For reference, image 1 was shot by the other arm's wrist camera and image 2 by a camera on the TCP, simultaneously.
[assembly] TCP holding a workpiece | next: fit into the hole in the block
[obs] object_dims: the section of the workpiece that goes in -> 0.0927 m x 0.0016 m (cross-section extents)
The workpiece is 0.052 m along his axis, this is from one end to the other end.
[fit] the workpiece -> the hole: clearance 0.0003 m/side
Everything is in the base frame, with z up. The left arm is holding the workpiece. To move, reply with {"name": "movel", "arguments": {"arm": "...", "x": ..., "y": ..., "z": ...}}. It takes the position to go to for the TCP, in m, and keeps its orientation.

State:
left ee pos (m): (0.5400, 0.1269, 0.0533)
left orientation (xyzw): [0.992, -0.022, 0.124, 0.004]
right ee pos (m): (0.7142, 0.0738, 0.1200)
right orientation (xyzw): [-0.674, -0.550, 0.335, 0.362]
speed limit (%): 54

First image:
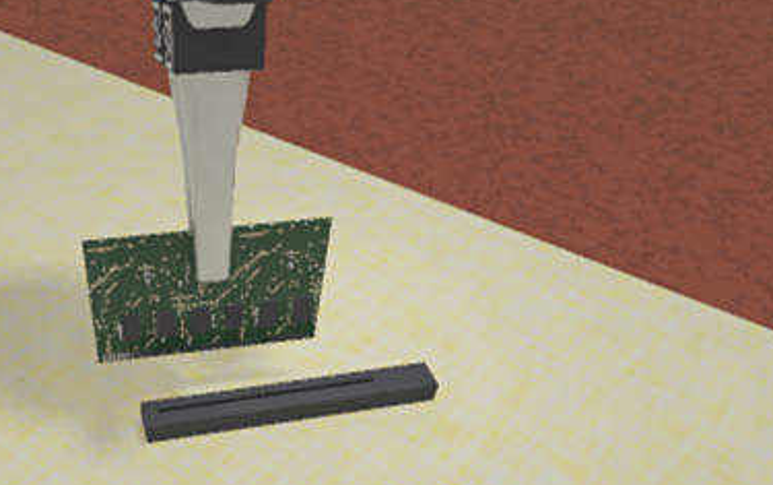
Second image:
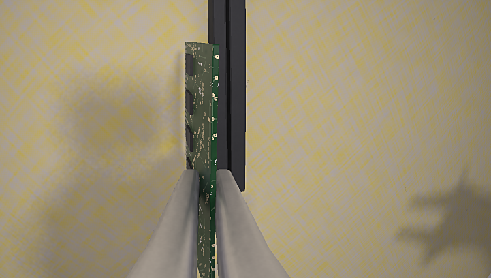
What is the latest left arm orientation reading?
[0.992, -0.022, 0.124, 0.004]
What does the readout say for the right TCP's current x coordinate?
0.7142
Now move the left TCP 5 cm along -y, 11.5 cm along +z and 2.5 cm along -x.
{"name": "movel", "arguments": {"arm": "left", "x": 0.5150, "y": 0.0769, "z": 0.1683}}
